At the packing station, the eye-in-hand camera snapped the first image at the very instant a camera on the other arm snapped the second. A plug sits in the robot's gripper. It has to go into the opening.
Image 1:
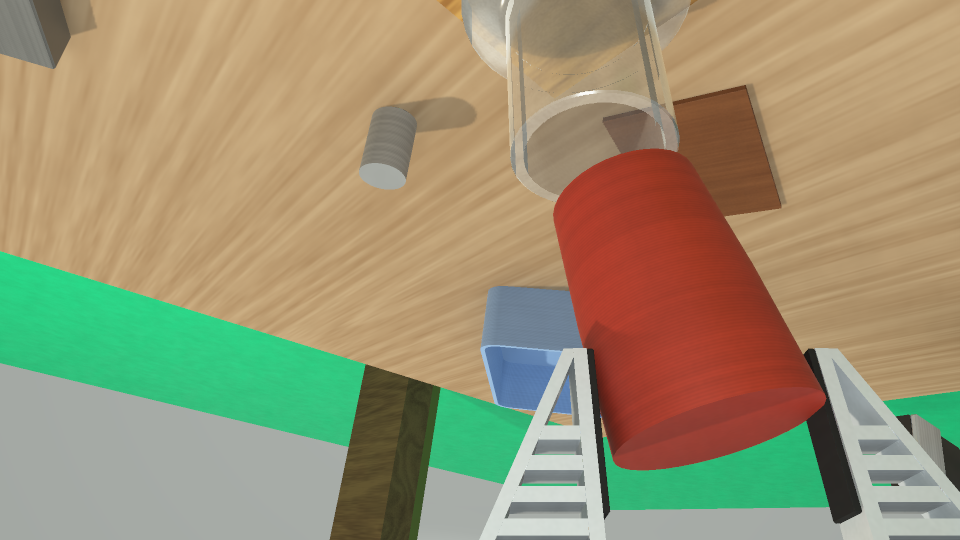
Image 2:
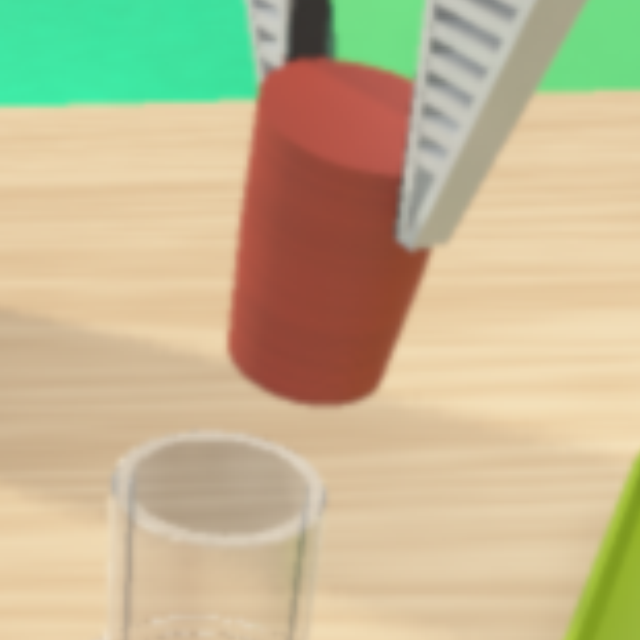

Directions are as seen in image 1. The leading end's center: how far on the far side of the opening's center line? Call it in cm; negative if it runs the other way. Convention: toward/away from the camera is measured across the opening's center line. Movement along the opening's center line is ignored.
-1.3
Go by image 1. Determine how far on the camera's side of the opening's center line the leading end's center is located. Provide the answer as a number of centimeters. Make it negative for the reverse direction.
1.3
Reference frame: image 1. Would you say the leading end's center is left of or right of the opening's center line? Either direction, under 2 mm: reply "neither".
right
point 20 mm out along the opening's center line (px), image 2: (228, 381)
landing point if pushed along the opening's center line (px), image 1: (610, 108)
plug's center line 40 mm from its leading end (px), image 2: (357, 144)
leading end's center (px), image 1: (623, 199)
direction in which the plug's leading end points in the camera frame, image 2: [-0.25, 0.70, 0.67]
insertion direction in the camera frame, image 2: [-0.15, 0.82, 0.55]
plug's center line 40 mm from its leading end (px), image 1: (704, 402)
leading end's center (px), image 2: (306, 354)
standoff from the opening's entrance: 2.3 cm
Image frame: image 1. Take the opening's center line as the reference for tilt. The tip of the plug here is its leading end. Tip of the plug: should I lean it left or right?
Right.
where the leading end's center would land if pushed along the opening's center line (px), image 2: (293, 473)
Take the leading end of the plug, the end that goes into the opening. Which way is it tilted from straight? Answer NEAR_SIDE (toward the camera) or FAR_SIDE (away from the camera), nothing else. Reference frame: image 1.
NEAR_SIDE
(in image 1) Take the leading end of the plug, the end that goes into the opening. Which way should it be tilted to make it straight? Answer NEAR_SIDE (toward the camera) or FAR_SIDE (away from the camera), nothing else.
FAR_SIDE
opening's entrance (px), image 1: (593, 154)
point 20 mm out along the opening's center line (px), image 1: (602, 228)
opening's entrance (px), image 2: (220, 485)
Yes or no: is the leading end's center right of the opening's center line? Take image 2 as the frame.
yes
